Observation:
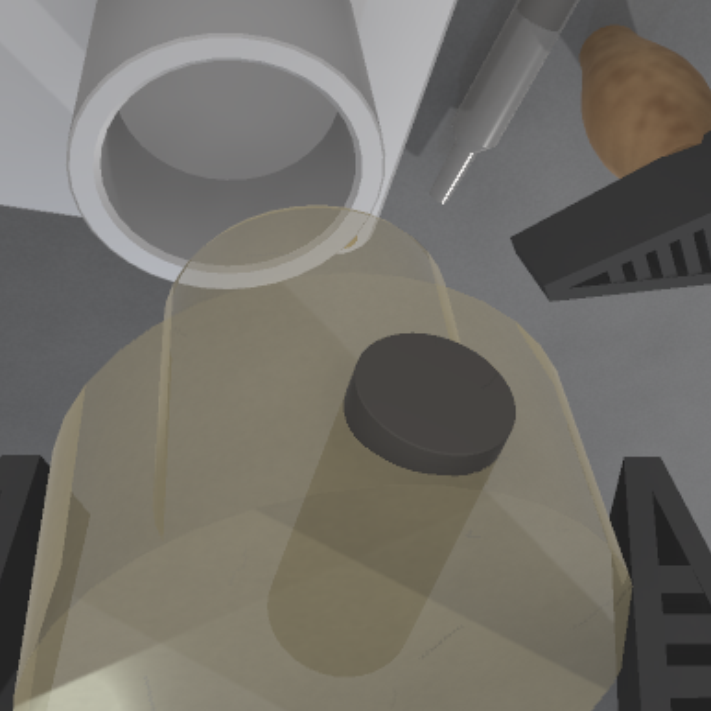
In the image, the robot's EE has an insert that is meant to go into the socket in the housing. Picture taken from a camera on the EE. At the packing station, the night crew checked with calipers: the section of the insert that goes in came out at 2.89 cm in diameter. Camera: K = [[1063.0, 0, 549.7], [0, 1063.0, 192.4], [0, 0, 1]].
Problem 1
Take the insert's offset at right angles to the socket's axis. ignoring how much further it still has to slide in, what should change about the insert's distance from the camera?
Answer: make it farther
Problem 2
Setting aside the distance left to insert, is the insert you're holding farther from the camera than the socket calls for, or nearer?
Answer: Nearer
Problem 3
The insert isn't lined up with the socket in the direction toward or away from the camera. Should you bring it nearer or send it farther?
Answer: Farther
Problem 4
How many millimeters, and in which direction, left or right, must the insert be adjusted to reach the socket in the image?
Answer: 8 mm, left
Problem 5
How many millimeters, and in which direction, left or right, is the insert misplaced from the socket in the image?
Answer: 8 mm, right
